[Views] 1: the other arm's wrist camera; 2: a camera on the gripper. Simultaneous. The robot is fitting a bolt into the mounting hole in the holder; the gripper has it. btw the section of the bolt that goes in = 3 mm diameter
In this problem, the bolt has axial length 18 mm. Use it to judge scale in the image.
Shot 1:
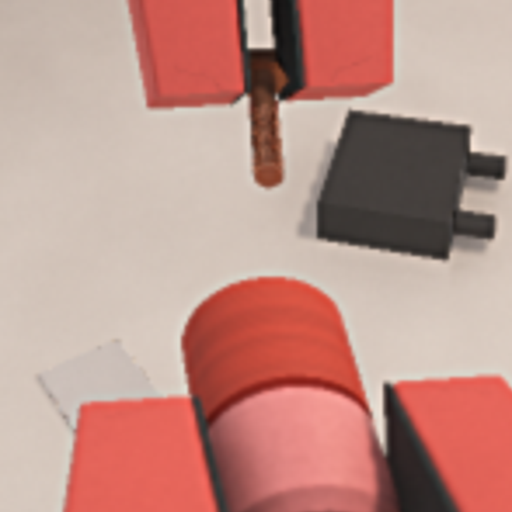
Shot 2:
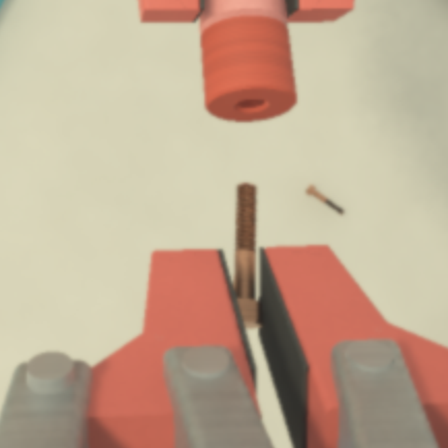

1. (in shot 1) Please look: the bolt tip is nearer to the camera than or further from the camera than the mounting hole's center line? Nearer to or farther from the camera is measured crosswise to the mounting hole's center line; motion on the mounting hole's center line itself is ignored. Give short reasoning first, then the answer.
Shot 1: leading end at [269, 176], mounting hole at [262, 336]
Shot 2: leading end at [246, 186], mounting hole at [251, 106]
Let g be the gap along the axis, d the offset away from shot 1's camera, and s the offset to the right in shot 1
s ≈ 4.1 mm
In shot 1 it looks 14.1 mm out along the axis: 0.7 g - 0.72 d + 0.02 s = 14.1
In shot 2 it looks 11.0 mm out along the axis: 0.93 g + 0.35 d - 0.14 s = 11.0
Solving: g = 14.5 mm, d = -5.4 mm
So: nearer
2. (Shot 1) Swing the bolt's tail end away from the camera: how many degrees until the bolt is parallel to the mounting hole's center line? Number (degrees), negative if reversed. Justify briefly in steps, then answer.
Leading end at [269, 176]
10 mm back along its center line: [264, 113]
If it were straight, that would be at [252, 116]
The difference has a component of 1.1 px nearer to the camera
At about 8.09 px/mm, that's 1.1 / 8.09 = 0.1 mm
Its tail end leans asin(0.1 / 10) = 1° that way, so its leading end points further from the camera
So: 1
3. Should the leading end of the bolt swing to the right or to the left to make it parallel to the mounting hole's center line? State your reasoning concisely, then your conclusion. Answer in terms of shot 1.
Leading end at [269, 176]
10 mm back along its center line: [264, 113]
If it were straight, that would be at [252, 116]
The difference has a component of 12.2 px to the right
At about 10.06 px/mm, that's 12.2 / 10.06 = 1.2 mm
Its tail end leans asin(1.2 / 10) = 7° that way, so its leading end points to the left
So: right
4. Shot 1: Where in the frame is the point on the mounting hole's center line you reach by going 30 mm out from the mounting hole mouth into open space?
[215, 136]
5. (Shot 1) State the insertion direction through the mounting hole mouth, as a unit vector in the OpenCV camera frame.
[0.04, 0.49, -0.87]
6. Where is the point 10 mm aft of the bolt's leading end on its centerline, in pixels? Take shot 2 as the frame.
[245, 258]
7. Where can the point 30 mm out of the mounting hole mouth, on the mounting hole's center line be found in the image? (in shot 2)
[271, 310]
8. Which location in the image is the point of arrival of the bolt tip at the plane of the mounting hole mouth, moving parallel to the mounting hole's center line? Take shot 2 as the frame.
[238, 90]
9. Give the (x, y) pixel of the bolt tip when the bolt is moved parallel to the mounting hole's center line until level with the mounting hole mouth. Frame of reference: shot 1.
[297, 279]
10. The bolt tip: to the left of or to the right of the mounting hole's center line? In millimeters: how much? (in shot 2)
1.8 mm left
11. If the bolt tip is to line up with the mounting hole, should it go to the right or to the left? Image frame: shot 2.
right
